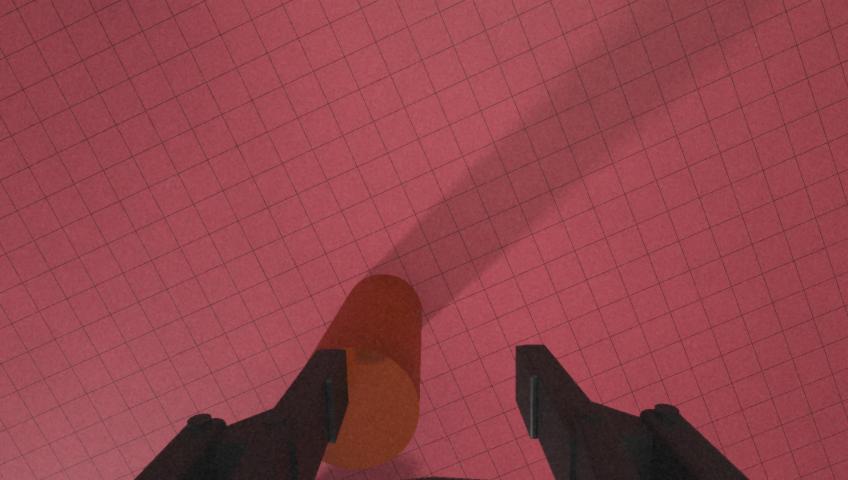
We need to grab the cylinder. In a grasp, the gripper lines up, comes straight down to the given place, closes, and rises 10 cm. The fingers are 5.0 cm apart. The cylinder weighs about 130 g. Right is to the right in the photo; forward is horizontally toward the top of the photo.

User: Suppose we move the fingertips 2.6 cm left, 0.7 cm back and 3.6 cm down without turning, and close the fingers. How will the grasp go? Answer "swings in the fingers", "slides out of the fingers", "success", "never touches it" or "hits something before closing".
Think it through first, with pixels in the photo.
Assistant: Open fingertips: (294, 352) and (427, 349)
Their height above the table: 7.6 cm
Way in: clear.
The fingers overlap it by 2.9 cm from their tips.
Width at the pads: 4.0 cm
Once gripped, the pads press on it head-on.
Weight: about 130 g
Center of mass: (372, 348), 0.8 cm horizontally from the middle of where it's gripped
The pads can hold that.
Answer: success

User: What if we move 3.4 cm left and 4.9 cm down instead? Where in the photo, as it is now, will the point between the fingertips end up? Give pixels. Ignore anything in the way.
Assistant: (344, 323)

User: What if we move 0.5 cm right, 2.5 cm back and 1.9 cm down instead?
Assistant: (445, 421)

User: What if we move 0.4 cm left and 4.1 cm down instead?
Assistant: (420, 329)

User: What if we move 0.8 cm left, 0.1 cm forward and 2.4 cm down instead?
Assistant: (408, 342)
